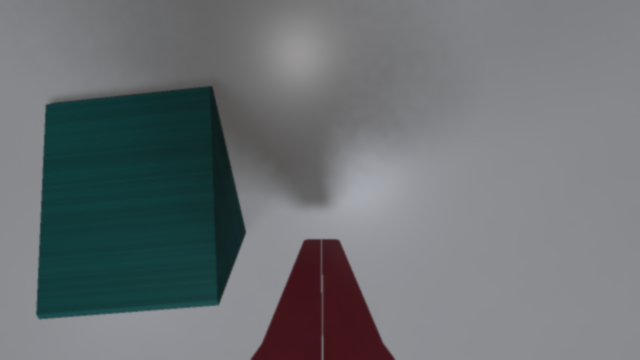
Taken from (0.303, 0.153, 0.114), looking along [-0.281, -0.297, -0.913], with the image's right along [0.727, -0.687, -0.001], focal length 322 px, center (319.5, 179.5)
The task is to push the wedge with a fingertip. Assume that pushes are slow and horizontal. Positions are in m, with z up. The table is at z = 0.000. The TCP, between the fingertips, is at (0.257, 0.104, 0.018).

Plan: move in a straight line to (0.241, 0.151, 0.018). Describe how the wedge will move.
It slides, and turns counterclockwise by about 15° (seen from above).

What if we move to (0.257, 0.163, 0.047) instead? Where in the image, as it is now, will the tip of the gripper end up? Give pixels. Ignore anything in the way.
(138, 160)

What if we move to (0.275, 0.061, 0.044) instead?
(461, 345)

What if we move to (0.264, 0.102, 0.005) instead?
(337, 216)

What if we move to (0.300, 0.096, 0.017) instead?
(432, 182)

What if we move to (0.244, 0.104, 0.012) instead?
(297, 253)
